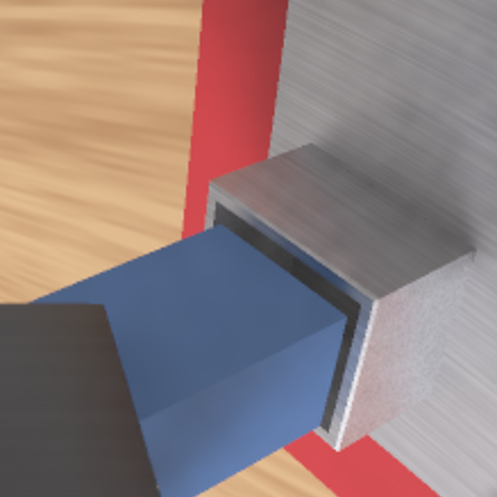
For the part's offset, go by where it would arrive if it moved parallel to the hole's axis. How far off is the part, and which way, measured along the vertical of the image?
0.8 mm toward the bottom

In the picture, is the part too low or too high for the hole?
It's too low in the picture.
